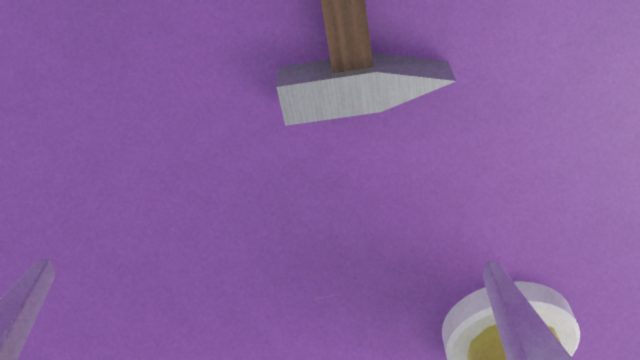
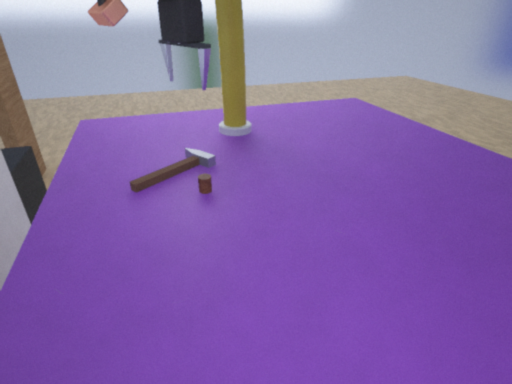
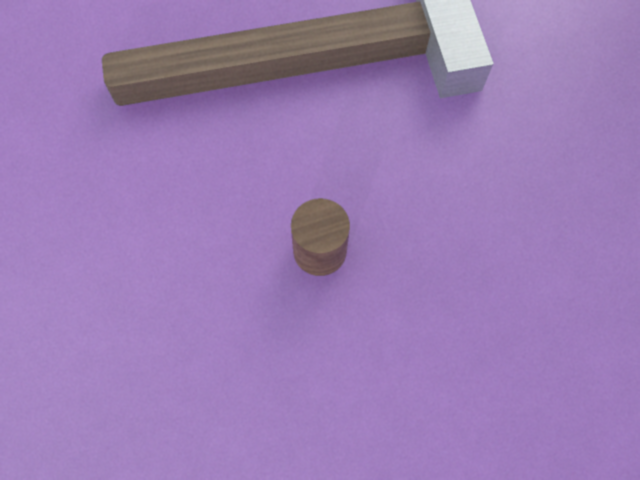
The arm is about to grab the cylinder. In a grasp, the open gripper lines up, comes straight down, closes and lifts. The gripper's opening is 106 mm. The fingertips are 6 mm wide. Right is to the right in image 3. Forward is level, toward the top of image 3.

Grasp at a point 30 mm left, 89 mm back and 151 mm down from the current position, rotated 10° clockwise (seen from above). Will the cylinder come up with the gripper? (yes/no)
yes
